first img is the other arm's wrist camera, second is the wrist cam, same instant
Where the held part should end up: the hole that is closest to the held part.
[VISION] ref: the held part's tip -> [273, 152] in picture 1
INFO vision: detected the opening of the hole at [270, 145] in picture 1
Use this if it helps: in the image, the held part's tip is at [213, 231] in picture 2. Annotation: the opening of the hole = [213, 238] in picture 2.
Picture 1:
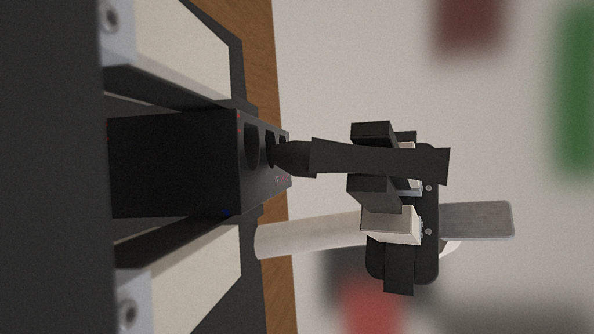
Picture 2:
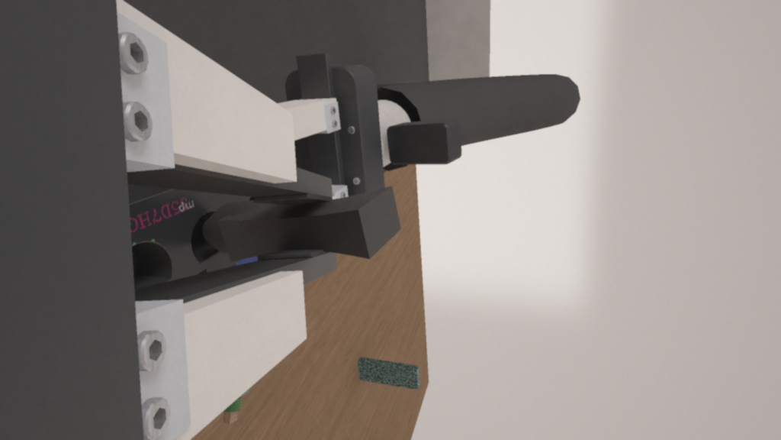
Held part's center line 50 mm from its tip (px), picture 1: [376, 160]
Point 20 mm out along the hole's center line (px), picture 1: [311, 142]
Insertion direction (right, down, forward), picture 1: [-0.99, 0.05, 0.14]
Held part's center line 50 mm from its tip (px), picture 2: [311, 224]
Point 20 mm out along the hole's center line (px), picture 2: [252, 242]
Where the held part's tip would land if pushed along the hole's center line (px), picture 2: [211, 230]
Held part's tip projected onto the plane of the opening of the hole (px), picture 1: [271, 152]
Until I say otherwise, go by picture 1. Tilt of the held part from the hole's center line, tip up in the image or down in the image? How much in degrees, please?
Up, 8 deg
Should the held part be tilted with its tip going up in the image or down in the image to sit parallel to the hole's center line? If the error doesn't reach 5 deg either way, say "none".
Down
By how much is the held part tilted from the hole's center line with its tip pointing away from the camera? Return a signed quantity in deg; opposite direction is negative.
-1
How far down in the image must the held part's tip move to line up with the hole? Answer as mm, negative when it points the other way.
-3.5
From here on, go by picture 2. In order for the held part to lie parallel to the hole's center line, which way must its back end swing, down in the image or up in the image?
Down
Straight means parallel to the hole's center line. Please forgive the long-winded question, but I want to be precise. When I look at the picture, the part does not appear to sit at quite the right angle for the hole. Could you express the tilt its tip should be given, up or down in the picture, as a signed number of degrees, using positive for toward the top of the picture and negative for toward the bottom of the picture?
+6°
